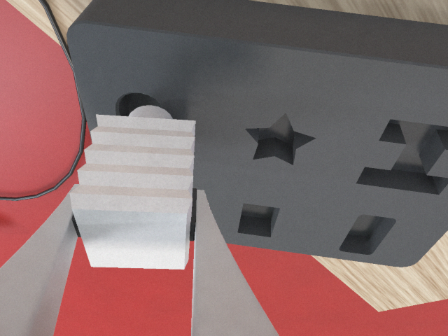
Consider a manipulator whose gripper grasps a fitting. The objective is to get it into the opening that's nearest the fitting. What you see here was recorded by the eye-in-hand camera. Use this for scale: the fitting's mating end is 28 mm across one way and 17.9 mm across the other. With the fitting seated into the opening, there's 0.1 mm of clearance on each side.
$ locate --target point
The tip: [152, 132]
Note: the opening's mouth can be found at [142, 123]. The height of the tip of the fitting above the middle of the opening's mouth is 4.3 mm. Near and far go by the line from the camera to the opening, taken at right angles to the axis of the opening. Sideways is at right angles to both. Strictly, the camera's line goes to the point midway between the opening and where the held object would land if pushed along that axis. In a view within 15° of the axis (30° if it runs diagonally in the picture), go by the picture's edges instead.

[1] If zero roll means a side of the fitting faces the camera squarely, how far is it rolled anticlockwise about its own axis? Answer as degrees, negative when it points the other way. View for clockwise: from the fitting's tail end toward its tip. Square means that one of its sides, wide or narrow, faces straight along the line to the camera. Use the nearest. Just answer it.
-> 8.9

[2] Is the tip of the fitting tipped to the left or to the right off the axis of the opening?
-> left
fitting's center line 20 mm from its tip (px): [146, 170]
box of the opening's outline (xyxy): [118, 94, 164, 149]
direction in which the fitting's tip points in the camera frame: [-0.02, -0.74, 0.68]
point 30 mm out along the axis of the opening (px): [119, 179]
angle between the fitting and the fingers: 0.0°
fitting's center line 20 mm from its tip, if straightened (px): [138, 169]
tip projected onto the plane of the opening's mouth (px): [154, 125]
